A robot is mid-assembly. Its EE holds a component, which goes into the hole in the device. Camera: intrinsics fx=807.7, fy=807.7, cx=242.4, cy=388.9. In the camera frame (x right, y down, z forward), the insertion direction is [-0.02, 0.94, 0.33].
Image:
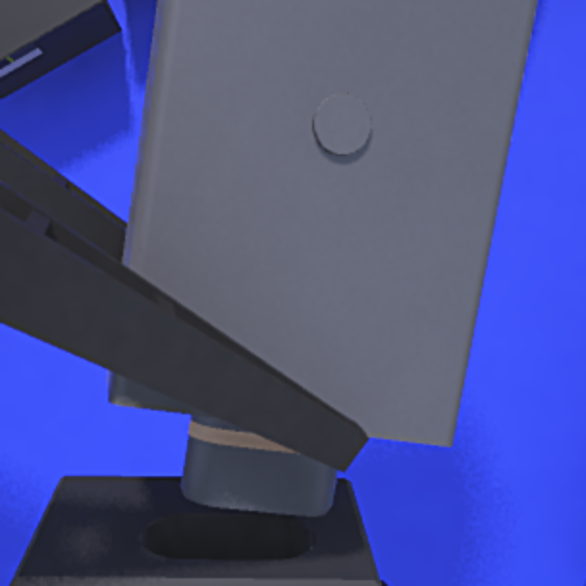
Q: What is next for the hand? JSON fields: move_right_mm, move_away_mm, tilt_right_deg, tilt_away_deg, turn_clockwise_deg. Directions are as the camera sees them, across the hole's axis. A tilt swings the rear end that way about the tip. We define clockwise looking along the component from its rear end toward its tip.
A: {"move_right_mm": -3.0, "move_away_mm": -0.2, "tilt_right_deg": -8, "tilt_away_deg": -12, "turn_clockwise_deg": 9}

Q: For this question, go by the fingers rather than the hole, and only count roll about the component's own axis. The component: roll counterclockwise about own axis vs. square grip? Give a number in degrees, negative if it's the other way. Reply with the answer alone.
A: -1

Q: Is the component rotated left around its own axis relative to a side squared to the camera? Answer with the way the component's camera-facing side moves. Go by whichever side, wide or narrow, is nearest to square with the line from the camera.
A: No
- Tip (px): (255, 502)
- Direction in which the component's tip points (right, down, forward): [-0.15, 0.98, 0.12]
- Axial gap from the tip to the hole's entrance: 4 mm
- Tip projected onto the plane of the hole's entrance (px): (254, 535)
